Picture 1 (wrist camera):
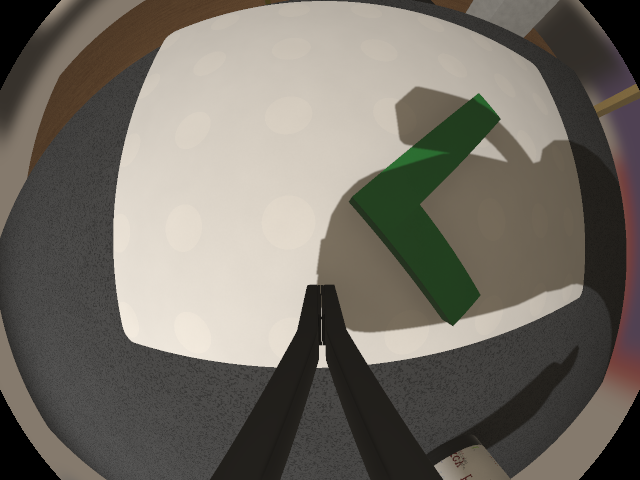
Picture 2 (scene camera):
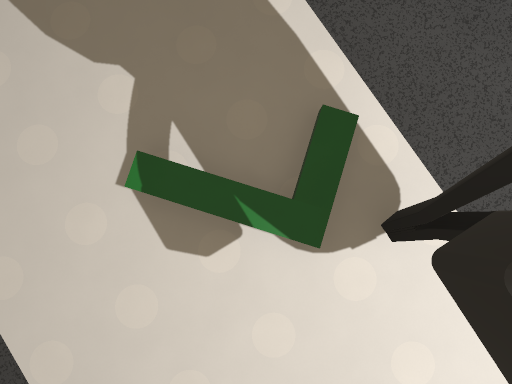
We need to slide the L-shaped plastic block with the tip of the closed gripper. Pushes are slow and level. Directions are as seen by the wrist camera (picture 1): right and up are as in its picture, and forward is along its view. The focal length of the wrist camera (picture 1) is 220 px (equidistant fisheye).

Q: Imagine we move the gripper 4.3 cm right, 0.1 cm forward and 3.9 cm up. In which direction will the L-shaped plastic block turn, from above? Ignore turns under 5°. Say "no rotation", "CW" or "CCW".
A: no rotation
